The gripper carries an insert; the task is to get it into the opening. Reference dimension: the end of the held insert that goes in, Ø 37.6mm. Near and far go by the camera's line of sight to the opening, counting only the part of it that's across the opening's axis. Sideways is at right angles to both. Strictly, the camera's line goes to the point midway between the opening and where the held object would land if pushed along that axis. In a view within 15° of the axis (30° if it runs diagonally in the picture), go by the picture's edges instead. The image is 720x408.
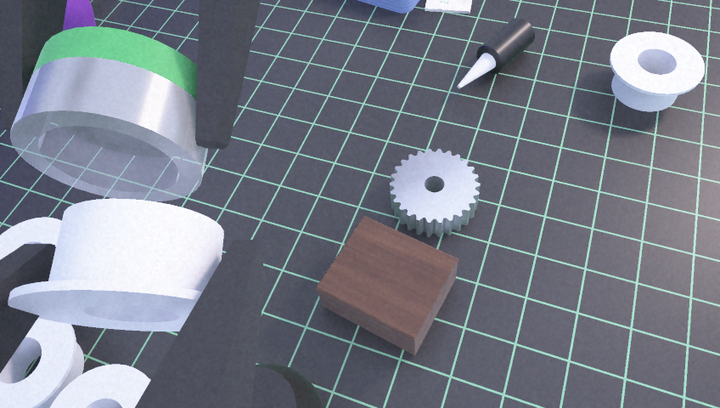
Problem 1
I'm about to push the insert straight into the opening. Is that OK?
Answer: No. Swing the insert's tail end 4 degrees left and 2 degrees towards the camera, pivoting on its leading end. Move the insert 12.8 mm left and 23.1 mm away from the camera. Then slide it straight in.
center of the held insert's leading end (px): (147, 227)
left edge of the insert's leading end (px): (63, 215)
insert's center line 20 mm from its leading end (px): (134, 306)
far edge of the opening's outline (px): (106, 188)
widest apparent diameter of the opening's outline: 145 px
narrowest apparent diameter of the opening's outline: 57 px
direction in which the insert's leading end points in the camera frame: [0.00, -0.93, 0.38]
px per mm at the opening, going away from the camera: 1.5
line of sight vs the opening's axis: 64 degrees
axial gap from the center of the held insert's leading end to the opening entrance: 26.4 mm
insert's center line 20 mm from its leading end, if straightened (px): (128, 305)
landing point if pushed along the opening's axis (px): (168, 138)
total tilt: 4 degrees
